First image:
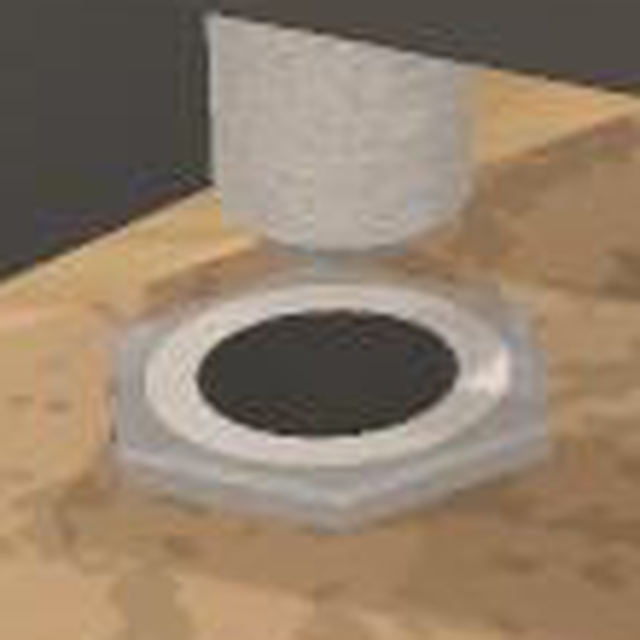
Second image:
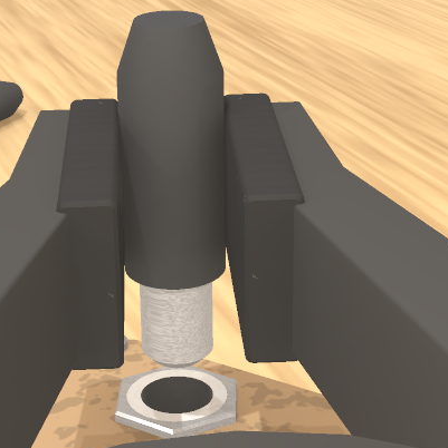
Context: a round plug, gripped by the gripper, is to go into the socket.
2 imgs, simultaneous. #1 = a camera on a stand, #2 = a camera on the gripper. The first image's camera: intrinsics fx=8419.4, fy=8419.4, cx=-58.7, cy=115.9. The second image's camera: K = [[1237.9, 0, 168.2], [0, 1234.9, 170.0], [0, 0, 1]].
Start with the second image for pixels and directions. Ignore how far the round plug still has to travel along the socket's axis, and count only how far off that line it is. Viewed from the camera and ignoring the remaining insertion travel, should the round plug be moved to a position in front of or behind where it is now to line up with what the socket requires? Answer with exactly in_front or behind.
behind
